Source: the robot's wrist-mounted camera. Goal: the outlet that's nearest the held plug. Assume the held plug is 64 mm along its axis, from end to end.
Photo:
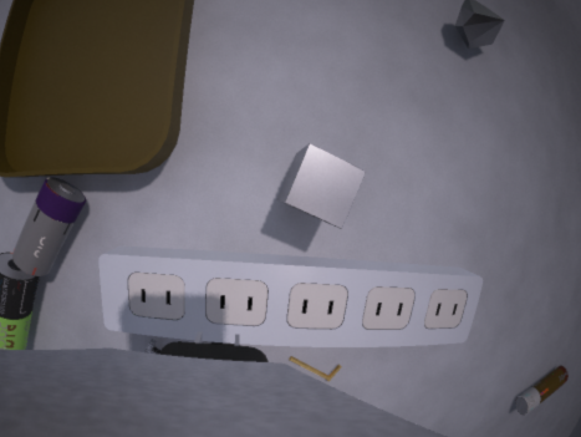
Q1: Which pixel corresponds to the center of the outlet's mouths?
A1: (236, 302)
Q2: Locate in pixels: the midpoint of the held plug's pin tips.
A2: (218, 340)
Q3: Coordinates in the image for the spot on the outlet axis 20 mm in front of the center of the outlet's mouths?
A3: (234, 321)
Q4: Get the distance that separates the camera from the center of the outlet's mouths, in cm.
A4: 13.8 cm
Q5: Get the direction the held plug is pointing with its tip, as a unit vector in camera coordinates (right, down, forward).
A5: [0.06, -0.23, 0.97]
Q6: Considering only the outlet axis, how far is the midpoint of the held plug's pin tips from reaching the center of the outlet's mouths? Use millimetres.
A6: 38.9 mm
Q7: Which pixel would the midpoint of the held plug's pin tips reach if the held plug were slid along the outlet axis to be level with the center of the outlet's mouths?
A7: (226, 300)
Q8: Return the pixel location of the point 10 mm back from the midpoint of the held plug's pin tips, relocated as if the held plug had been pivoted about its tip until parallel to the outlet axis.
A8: (215, 355)
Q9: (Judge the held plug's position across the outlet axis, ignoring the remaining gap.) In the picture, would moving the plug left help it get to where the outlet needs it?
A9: No
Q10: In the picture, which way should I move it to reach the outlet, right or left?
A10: right
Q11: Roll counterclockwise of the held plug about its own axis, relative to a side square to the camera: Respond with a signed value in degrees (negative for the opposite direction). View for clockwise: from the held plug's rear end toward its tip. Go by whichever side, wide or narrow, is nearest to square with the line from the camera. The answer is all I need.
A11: 6.5
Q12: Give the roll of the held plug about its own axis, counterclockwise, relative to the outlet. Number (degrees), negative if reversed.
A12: 0.0
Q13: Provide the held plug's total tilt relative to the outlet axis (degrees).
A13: 1.0 deg
